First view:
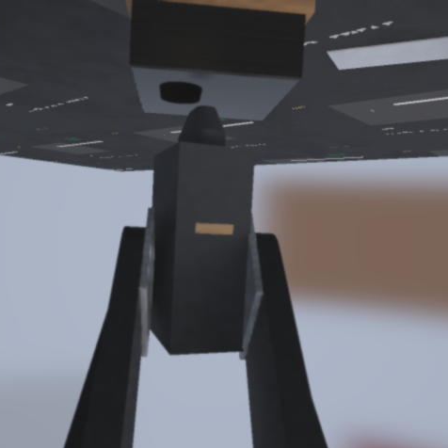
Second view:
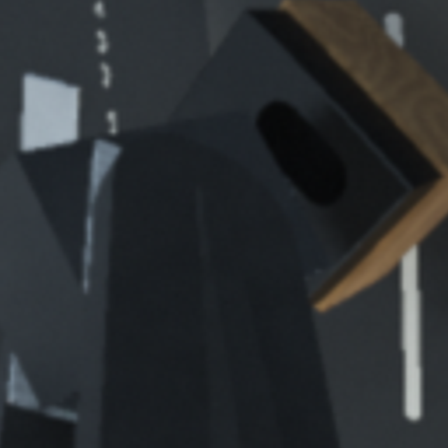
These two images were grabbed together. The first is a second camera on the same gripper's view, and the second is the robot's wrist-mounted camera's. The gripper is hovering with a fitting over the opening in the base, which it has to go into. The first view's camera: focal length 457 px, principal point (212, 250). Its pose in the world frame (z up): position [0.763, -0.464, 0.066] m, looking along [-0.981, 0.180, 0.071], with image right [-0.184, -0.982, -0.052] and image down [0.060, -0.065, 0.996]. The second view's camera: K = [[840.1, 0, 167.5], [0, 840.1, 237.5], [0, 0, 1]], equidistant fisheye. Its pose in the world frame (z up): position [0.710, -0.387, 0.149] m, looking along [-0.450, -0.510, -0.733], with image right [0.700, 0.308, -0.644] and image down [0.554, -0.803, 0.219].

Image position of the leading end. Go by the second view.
(284, 199)
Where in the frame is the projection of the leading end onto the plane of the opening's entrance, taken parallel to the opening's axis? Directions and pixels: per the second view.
(299, 194)
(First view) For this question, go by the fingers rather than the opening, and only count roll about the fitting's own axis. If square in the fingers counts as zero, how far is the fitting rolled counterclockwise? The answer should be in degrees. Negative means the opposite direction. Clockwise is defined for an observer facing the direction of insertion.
-14
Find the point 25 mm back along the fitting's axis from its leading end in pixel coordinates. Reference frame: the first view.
(196, 223)
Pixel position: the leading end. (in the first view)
(202, 110)
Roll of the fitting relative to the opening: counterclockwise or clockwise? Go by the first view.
clockwise
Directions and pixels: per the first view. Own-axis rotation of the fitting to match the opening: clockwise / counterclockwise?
counterclockwise
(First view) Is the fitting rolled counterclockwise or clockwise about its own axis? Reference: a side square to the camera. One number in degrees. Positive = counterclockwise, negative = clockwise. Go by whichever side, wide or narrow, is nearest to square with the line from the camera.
-17
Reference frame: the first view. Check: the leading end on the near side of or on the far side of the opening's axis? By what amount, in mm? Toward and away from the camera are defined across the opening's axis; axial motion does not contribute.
near side, 4.3 mm
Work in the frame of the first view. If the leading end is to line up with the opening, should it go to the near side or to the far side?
far side
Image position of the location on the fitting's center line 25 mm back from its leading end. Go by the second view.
(181, 234)
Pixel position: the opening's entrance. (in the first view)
(180, 93)
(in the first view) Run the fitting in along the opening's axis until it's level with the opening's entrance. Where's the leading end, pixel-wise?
(203, 90)
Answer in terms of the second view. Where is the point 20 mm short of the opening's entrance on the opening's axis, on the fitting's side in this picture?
(223, 173)
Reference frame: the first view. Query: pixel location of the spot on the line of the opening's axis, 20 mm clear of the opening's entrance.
(176, 181)
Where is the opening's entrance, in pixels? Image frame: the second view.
(299, 152)
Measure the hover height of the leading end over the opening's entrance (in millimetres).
4.4 mm
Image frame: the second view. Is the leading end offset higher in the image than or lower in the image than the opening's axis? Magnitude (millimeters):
lower, 6.2 mm
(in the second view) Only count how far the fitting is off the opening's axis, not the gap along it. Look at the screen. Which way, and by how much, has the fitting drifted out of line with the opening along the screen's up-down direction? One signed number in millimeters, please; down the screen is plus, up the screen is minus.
+6.2 mm
